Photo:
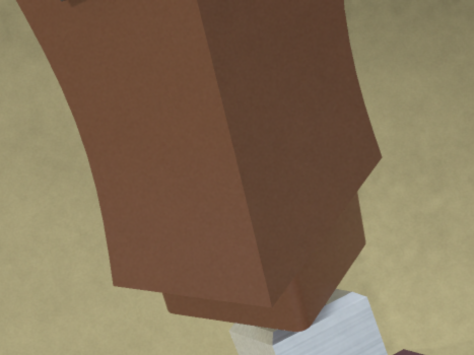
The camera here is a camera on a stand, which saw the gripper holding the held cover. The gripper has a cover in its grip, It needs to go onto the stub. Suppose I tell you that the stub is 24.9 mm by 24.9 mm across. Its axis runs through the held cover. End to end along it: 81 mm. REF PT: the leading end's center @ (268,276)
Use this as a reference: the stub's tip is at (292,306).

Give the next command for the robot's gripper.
Swing the cover's tail end 6° left and 20° away from the camera, pivoting on its leading end. Turn it 32° clockwise, as seen from its tail end. Move the cover 2.8 mm right and 1.1 mm towards the camera. Then push it straight on.

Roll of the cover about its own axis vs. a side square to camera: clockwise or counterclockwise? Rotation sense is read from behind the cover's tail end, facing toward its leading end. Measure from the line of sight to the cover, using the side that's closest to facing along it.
Clockwise
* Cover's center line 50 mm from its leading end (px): (218,71)
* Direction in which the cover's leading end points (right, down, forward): [0.21, 0.80, 0.57]
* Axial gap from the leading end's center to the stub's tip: 8.6 mm
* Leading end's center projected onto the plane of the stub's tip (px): (280,309)
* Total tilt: 21°
